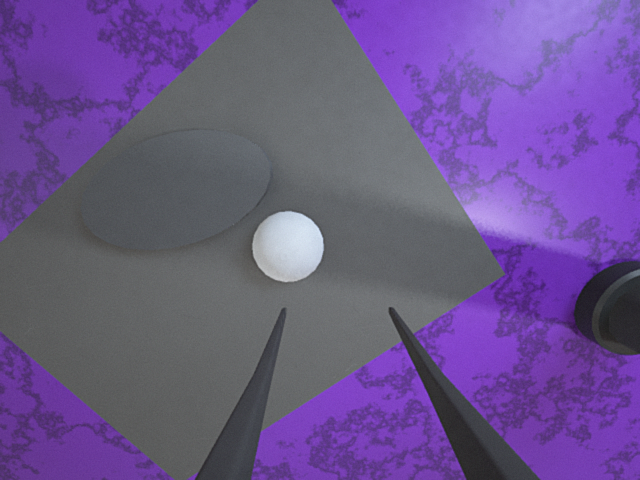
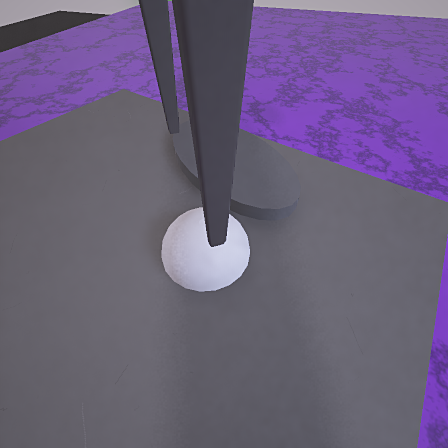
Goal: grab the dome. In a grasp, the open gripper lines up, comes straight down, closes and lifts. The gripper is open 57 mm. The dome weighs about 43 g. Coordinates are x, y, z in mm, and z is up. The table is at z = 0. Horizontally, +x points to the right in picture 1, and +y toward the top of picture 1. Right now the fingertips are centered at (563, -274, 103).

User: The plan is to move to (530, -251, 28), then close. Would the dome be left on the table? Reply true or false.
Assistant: true

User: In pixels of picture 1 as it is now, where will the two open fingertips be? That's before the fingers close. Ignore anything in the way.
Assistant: (256, 240) and (326, 239)

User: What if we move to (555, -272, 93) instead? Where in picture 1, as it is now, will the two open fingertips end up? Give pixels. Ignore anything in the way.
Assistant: (274, 299) and (371, 298)

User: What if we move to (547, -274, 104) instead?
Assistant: (257, 311) and (360, 311)
